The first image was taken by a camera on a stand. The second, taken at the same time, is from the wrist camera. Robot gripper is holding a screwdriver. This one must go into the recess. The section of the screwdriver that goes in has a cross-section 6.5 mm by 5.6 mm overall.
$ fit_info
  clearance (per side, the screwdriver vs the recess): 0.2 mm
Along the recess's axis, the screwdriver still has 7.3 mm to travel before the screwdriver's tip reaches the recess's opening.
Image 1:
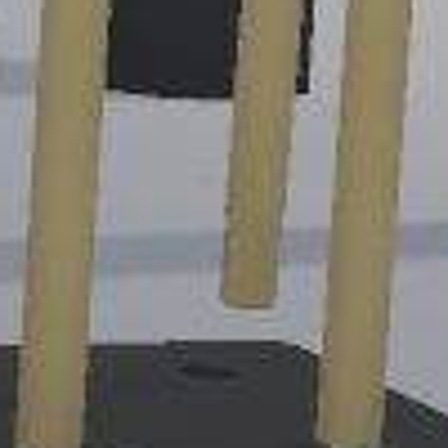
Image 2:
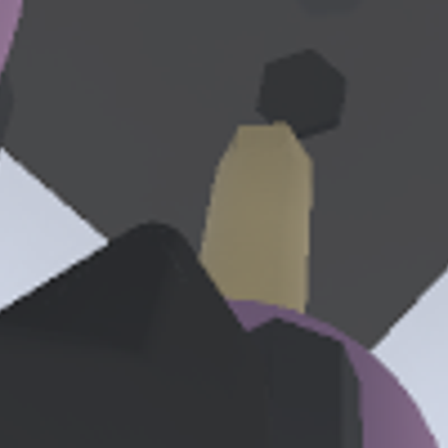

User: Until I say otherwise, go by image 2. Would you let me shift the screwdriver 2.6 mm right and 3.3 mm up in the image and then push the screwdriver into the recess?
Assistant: Not yet. Twist the screwdriver 16.2 deg counterclockwise, as seen from its tail end. Then make that move, and slide it straight in.
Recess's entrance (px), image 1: (208, 372)
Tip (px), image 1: (247, 304)
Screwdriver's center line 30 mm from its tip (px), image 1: (270, 29)
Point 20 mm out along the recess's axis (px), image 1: (220, 188)
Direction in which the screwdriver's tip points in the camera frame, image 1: [-0.07, 0.98, 0.17]
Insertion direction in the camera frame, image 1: [-0.06, 0.99, 0.12]
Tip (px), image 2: (265, 163)
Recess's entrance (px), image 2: (302, 95)
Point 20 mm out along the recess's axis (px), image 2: (307, 158)
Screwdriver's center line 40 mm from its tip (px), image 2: (249, 296)
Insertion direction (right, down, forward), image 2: [0.04, -0.15, 0.99]
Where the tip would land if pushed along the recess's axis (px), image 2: (264, 140)
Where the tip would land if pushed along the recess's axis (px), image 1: (242, 370)
